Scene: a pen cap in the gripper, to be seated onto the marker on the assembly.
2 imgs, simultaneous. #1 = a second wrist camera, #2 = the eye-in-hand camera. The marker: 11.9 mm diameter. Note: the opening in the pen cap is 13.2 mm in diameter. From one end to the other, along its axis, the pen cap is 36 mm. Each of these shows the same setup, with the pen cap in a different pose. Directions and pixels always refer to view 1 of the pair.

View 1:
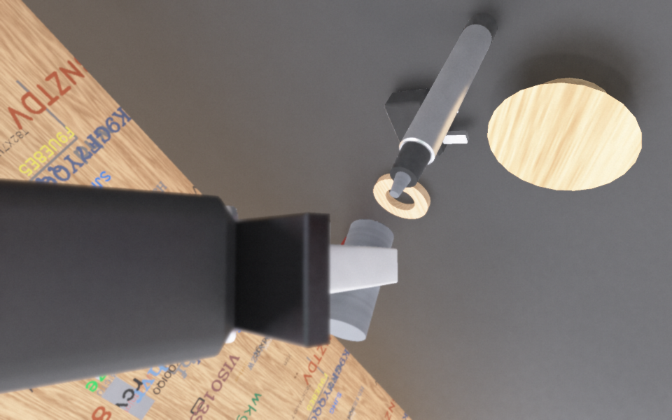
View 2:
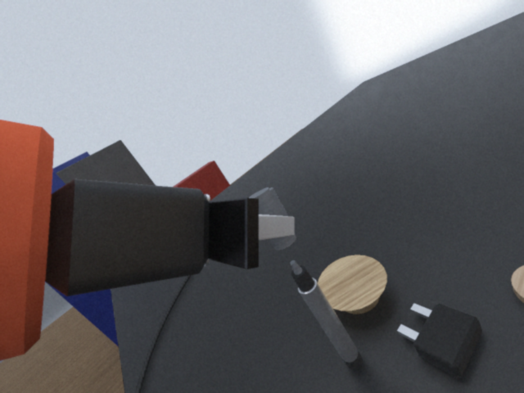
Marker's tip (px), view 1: (394, 194)

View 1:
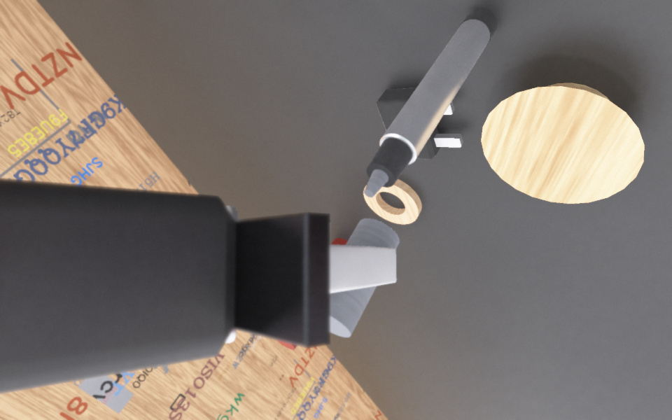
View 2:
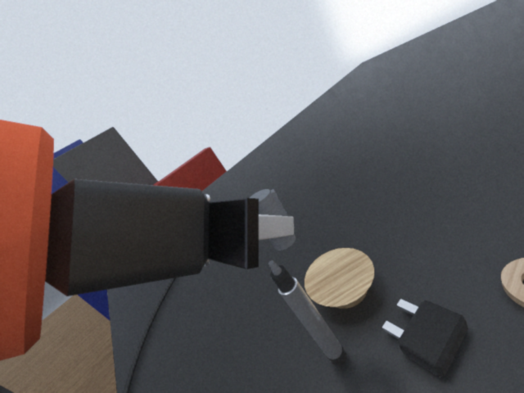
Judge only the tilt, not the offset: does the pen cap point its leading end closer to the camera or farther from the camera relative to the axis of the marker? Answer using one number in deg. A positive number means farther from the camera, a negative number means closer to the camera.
-2
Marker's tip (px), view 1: (368, 193)
